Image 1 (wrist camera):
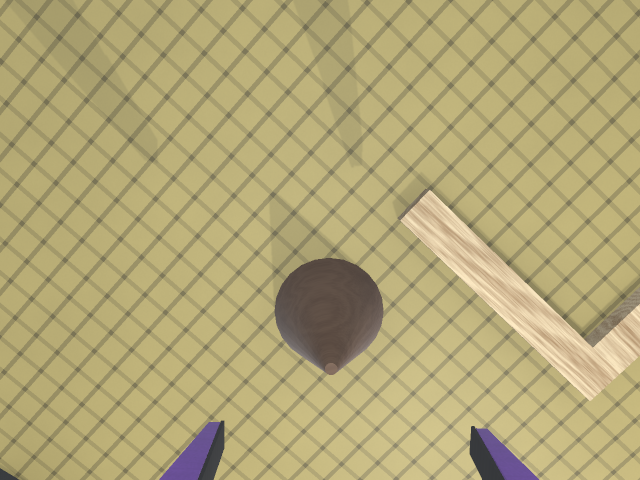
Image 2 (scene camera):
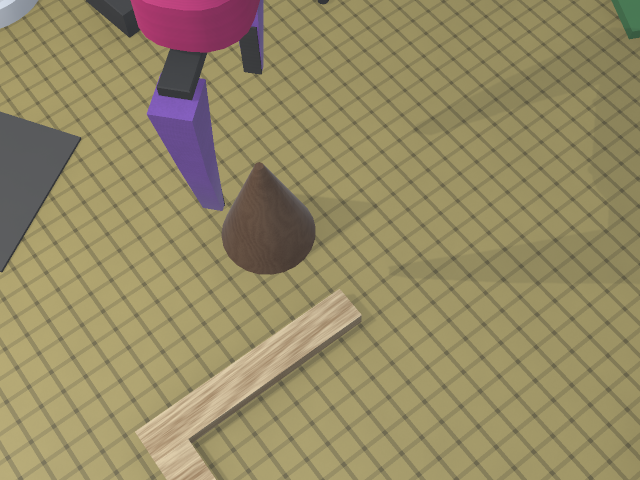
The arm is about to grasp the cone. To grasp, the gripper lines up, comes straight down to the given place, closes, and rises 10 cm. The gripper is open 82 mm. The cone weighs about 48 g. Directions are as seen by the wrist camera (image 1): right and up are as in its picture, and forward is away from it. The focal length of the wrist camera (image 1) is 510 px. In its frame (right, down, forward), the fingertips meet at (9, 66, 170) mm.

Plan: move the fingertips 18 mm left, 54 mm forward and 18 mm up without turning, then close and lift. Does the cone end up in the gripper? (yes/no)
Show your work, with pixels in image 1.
Open fingertips: (205, 345) and (392, 349)
Their height above the table: 58 mm
Way in: clear.
The fingers overlap it by 21 mm from their tips.
Width at the pads: 19 mm
Once gripped, the pads press on it about 20° from head-on.
Weight: about 48 g
Center of mass: (329, 323), 1 mm horizontally from the middle of where it's gripped
The pads can hold that.
Answer: yes
